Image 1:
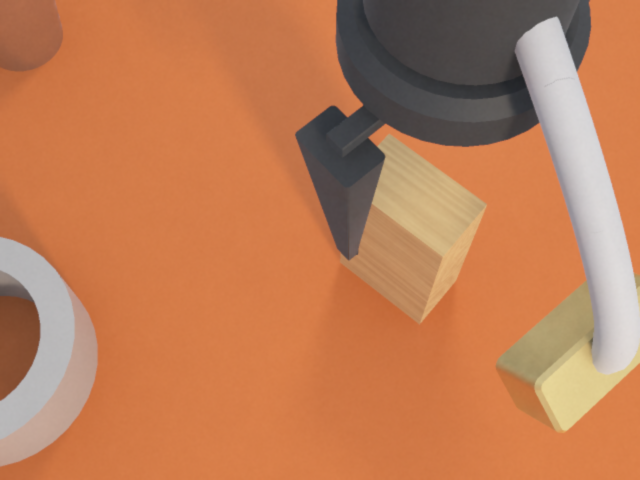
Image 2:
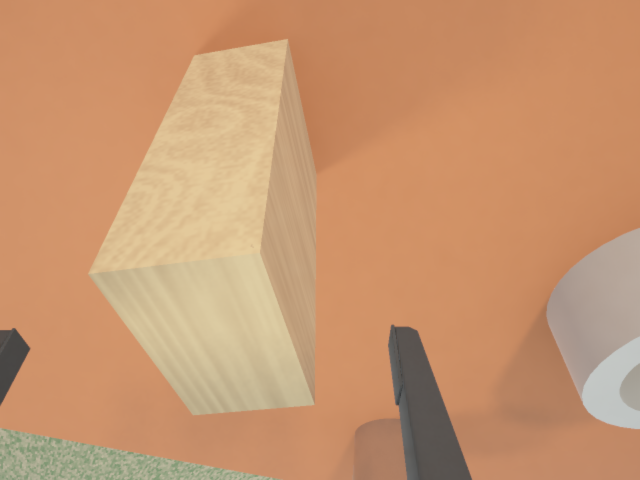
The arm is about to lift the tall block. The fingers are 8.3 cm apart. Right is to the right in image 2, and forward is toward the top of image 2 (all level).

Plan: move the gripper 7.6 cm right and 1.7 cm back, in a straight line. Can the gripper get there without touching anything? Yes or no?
No

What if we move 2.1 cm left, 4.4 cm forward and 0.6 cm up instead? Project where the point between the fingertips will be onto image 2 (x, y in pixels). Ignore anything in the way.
[18, 200]

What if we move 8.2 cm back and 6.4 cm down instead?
[261, 326]

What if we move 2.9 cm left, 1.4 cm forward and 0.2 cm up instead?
[51, 304]

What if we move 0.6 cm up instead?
[200, 360]
